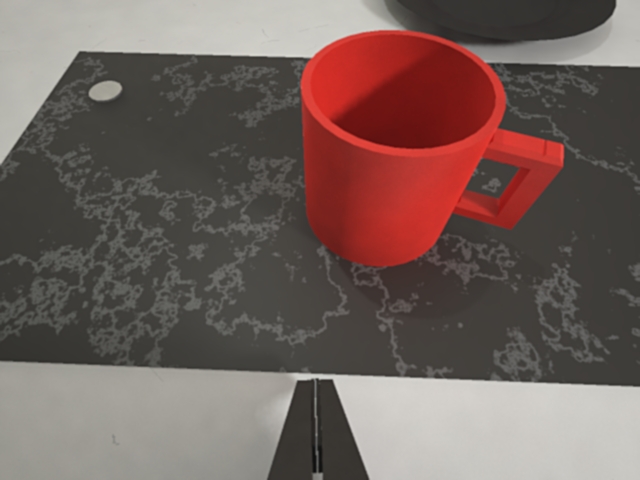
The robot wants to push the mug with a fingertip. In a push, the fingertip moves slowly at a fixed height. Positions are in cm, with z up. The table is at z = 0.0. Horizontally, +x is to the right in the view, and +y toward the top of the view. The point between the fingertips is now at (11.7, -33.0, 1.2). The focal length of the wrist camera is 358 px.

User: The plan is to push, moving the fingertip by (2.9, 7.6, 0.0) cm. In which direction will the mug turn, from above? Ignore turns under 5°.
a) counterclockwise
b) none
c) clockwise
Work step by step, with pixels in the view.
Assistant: The push goes from (315, 390) to (374, 227).
In the view, it goes mostly up.
The center of mass is at (395, 168). Projected to the push's height, it's at (388, 195).
The push's line passes through the center of mass.
Pushing up, through the center of mass, slides it with almost no turn.
Answer: b
